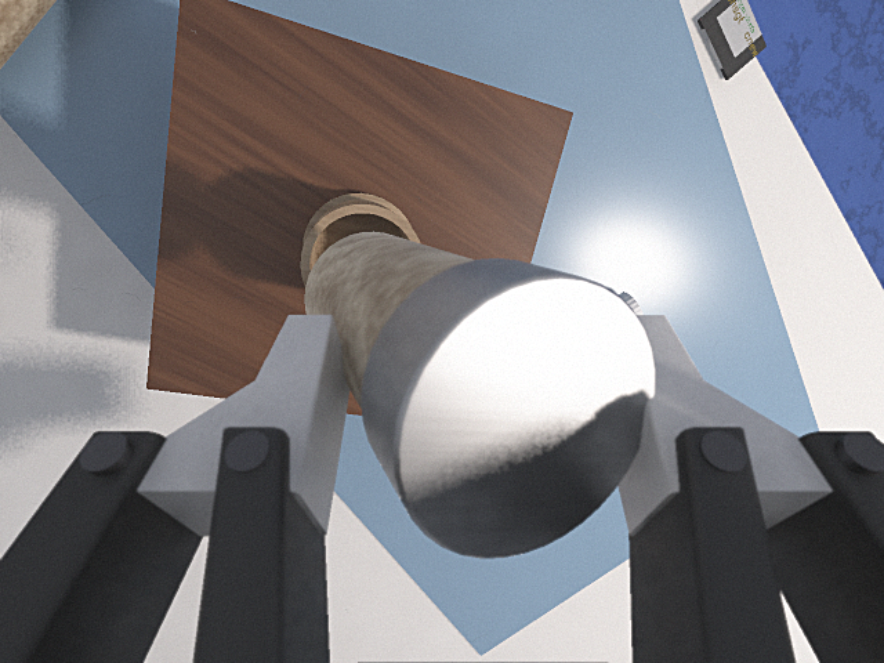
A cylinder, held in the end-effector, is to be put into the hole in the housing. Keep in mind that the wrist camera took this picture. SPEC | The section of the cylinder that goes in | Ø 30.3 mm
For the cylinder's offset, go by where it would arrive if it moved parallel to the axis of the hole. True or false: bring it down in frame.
False
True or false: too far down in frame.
True
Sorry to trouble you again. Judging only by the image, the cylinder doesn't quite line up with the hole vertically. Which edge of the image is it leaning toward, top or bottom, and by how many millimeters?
Bottom, 1.9 mm
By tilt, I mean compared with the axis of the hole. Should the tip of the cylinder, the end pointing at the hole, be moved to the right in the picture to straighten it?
Yes
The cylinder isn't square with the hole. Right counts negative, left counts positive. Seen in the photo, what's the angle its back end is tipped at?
-12.6°
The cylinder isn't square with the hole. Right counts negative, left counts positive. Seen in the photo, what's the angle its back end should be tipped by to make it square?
12.6°
